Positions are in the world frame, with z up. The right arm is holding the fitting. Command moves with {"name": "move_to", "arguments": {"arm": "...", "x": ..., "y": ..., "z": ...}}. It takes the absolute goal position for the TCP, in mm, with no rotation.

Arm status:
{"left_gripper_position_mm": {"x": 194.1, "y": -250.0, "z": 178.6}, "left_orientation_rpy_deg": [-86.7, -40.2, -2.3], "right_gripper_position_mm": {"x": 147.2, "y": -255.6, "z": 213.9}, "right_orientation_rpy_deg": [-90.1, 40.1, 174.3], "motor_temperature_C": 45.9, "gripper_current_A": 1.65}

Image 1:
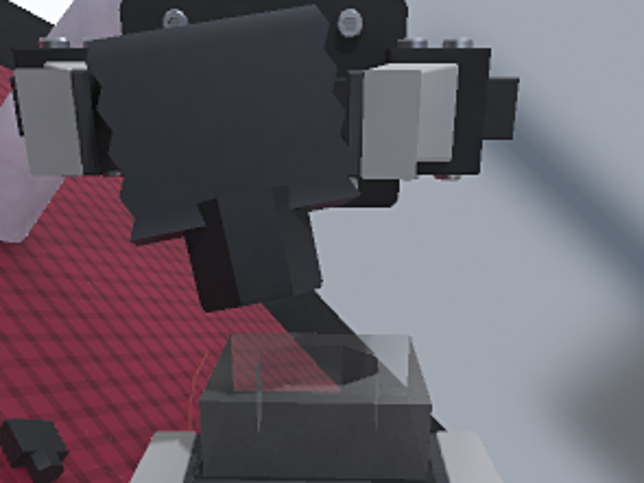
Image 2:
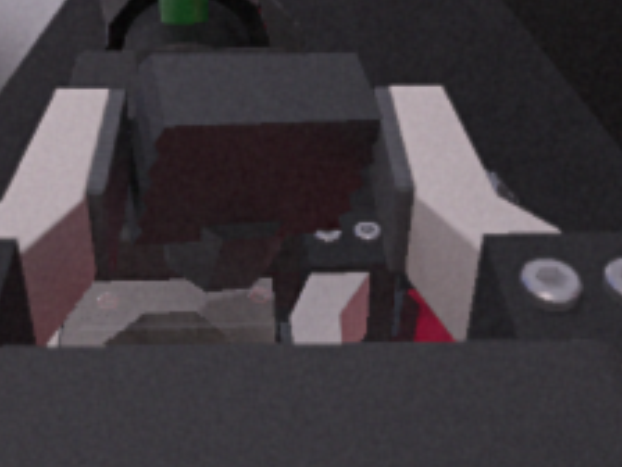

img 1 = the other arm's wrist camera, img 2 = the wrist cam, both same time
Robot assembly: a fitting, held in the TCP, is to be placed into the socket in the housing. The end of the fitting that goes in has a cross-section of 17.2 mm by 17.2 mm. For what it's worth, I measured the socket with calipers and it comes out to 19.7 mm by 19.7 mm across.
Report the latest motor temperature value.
45.9 C
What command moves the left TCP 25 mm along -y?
{"name": "move_to", "arguments": {"arm": "left", "x": 194.1, "y": -275.0, "z": 178.6}}
